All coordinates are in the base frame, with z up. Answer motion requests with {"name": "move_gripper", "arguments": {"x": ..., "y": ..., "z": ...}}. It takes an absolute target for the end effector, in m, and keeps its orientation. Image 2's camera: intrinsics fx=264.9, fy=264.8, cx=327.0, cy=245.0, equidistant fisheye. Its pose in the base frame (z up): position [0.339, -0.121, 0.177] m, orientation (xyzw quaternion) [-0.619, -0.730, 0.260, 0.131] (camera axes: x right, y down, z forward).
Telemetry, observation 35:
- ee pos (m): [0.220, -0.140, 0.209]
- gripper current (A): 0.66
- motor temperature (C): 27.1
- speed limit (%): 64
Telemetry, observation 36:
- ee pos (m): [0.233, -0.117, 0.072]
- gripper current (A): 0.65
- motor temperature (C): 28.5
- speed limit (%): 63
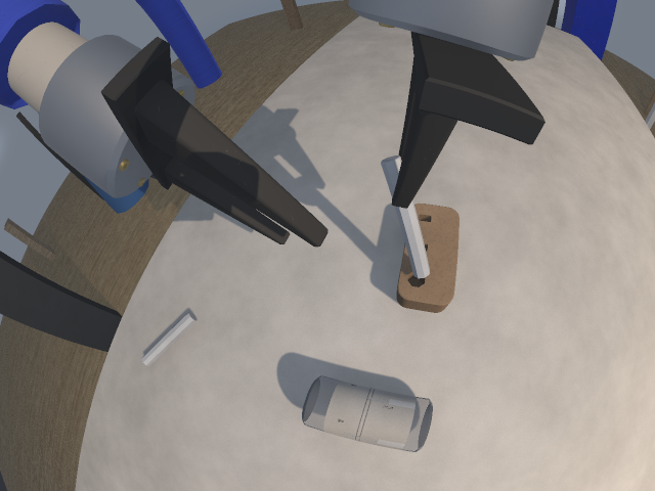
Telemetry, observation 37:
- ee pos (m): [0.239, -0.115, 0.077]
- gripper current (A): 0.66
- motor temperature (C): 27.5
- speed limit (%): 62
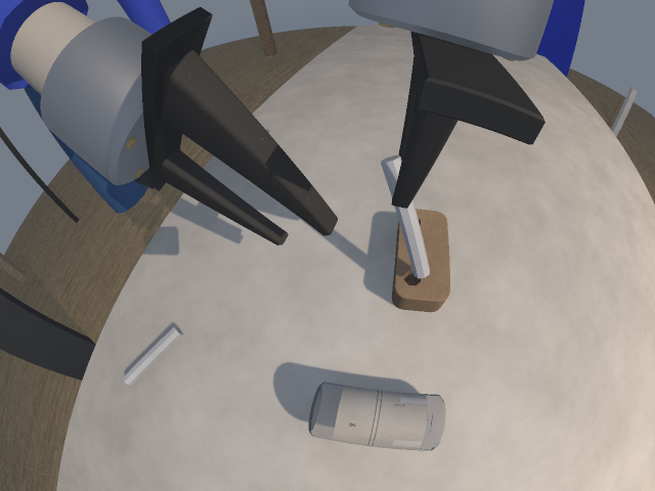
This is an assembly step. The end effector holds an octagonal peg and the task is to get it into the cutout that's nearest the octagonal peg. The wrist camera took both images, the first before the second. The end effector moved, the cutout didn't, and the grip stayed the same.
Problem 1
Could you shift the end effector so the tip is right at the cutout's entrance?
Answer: {"name": "move_gripper", "arguments": {"x": 0.238, "y": -0.120, "z": 0.068}}
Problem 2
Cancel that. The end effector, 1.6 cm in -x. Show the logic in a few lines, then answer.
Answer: Now at [0.239, -0.115, 0.077]
Move by [-0.016, 0.000, 0.000]
x: 0.239 - 0.016 = 0.223
y: -0.115 + 0.000 = -0.115
z: 0.077 + 0.000 = 0.077
So: {"name": "move_gripper", "arguments": {"x": 0.223, "y": -0.115, "z": 0.077}}
